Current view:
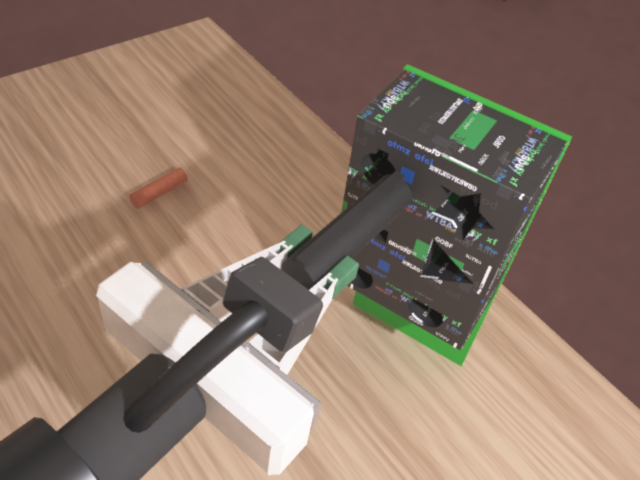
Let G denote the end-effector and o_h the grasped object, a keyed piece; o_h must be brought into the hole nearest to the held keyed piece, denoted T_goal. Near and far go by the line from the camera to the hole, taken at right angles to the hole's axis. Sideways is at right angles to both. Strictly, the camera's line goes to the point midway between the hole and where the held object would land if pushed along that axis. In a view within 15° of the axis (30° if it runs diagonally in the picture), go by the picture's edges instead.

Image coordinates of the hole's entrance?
(378, 171)
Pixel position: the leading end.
(395, 191)
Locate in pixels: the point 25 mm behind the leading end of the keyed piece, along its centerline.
(374, 210)
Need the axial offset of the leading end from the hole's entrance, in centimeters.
0.42
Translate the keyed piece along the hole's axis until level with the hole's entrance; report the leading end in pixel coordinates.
(398, 187)
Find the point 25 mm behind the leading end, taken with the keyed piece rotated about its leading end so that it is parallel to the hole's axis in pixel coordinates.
(378, 211)
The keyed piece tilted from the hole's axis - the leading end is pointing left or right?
right
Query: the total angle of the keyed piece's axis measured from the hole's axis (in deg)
6
